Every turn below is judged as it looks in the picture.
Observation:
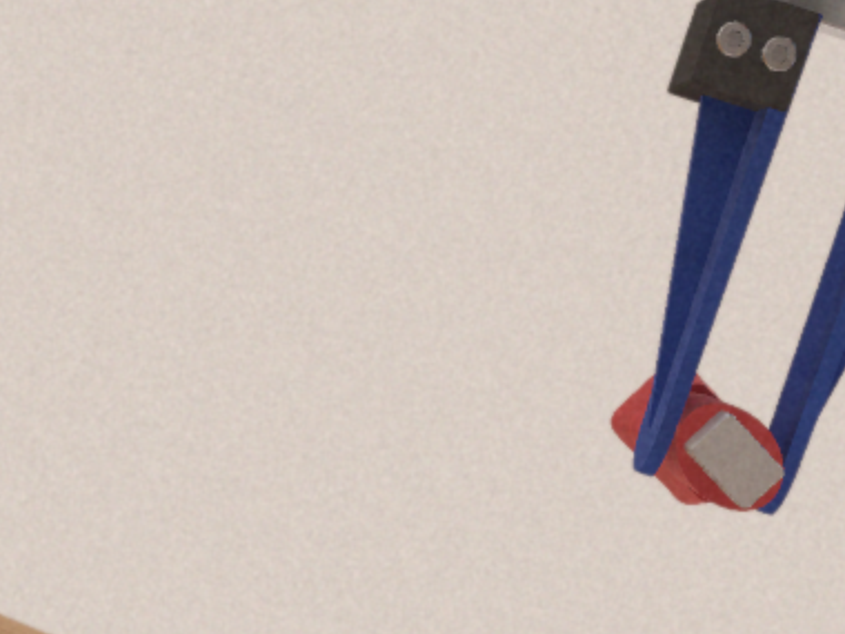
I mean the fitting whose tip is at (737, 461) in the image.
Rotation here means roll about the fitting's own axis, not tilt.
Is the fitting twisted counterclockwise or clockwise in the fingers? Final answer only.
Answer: Clockwise
